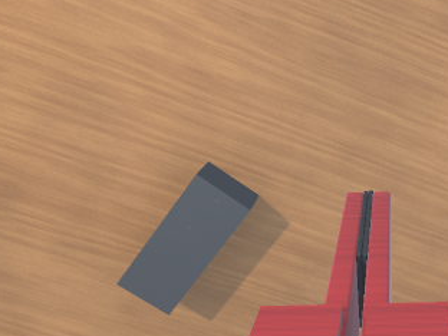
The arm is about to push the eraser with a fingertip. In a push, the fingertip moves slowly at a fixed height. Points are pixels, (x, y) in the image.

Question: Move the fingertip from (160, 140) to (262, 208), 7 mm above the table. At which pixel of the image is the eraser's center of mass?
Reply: (188, 239)

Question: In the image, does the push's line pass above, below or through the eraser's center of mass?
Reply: Above it

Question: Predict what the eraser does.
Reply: It slides, and turns clockwise by about 50° (seen from above).
